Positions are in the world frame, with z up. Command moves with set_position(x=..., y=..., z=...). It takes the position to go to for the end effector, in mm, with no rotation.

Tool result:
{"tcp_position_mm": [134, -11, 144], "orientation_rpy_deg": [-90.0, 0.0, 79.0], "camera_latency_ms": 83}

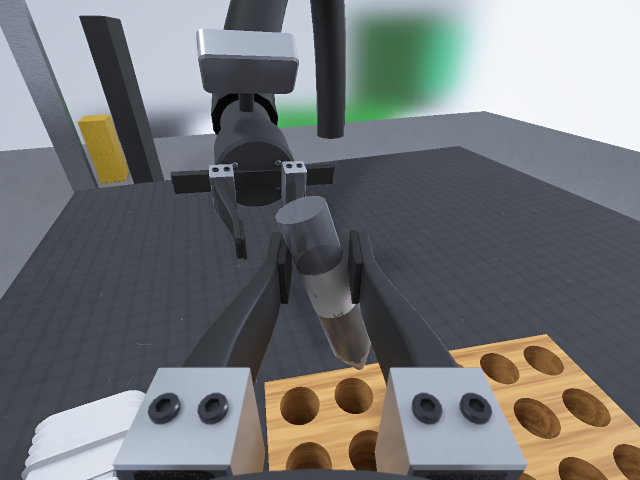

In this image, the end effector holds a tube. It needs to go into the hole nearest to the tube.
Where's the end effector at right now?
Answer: [134, -11, 144]
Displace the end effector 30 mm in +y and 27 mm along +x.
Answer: set_position(x=161, y=19, z=144)
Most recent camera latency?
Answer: 83 ms
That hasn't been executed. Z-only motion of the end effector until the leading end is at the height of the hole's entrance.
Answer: set_position(x=134, y=-11, z=114)
